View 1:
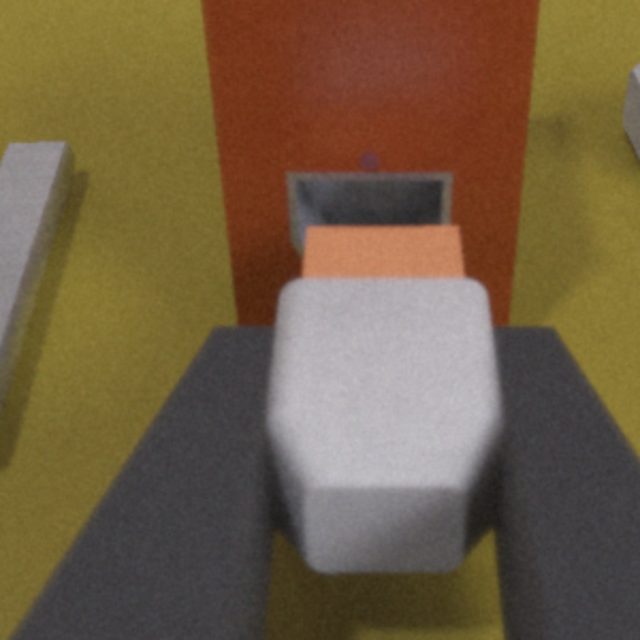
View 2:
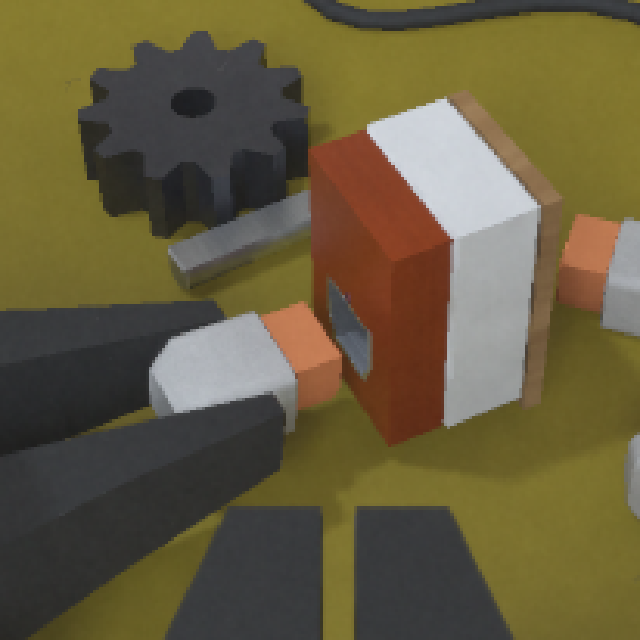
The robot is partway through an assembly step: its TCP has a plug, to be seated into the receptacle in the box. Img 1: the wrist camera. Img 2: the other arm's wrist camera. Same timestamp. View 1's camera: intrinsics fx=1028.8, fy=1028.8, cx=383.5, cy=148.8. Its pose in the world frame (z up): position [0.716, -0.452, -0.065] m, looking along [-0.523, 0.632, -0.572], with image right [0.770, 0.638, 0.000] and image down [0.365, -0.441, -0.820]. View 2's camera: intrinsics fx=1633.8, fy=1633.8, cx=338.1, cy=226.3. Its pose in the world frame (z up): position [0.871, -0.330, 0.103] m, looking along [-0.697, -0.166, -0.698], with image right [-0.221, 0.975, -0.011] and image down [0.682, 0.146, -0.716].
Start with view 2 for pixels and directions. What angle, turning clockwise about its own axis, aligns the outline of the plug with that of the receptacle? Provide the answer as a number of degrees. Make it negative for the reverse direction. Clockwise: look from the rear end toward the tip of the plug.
0
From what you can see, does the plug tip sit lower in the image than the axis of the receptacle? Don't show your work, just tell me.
Yes
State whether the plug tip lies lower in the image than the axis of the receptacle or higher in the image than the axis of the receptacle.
Lower
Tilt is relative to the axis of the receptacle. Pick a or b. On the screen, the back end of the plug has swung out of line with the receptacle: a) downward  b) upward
b
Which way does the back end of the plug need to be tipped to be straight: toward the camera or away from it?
The back end needs to be tipped away from the camera.
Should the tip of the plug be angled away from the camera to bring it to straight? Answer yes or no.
no
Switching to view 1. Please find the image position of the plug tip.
x=383, y=277
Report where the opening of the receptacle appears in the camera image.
x=370, y=230
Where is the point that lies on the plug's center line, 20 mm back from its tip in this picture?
x=383, y=405
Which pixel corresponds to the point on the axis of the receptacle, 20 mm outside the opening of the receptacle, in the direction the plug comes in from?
x=367, y=353
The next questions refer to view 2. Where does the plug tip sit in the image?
x=322, y=353
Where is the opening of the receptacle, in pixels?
x=349, y=332
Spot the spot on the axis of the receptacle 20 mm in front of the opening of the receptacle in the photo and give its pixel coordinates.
x=259, y=366
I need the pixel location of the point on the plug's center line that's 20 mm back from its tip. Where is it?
x=232, y=384
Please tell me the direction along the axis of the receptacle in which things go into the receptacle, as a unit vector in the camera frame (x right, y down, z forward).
[0.89, -0.32, 0.32]
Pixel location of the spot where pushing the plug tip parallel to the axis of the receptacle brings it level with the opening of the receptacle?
x=352, y=342
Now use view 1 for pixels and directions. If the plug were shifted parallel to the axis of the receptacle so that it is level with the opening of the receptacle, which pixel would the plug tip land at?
x=383, y=239
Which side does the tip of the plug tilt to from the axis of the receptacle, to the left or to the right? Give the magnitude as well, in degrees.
0 deg
